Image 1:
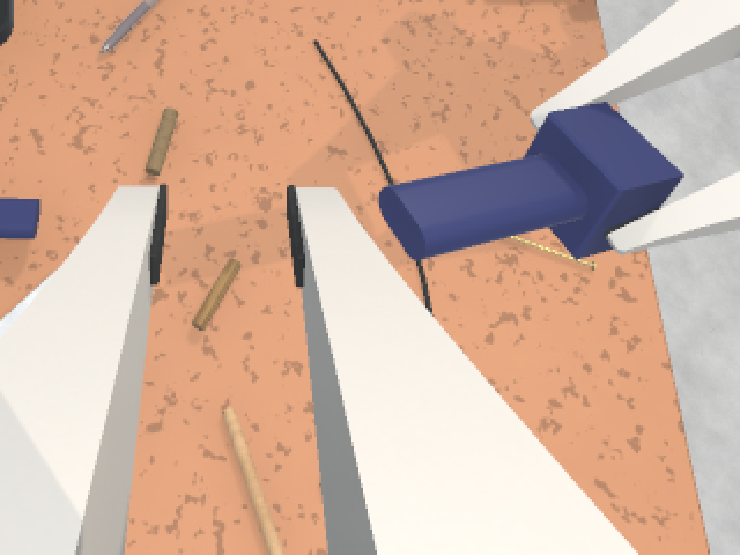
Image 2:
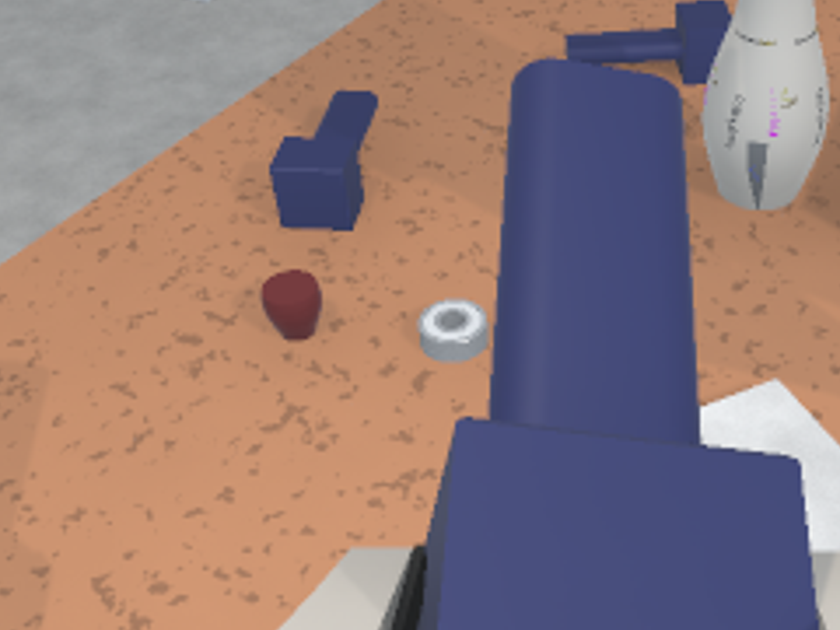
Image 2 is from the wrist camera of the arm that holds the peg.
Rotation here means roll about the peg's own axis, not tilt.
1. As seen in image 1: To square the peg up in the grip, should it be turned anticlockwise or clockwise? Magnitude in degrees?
clockwise, 13°
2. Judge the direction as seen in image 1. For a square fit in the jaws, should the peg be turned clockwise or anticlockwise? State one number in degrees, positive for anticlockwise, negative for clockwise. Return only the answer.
-13
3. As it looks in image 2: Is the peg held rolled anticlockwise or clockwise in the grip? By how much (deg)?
clockwise, 13°
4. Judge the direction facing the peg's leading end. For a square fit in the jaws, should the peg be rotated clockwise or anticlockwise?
clockwise
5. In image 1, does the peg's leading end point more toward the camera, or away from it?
toward
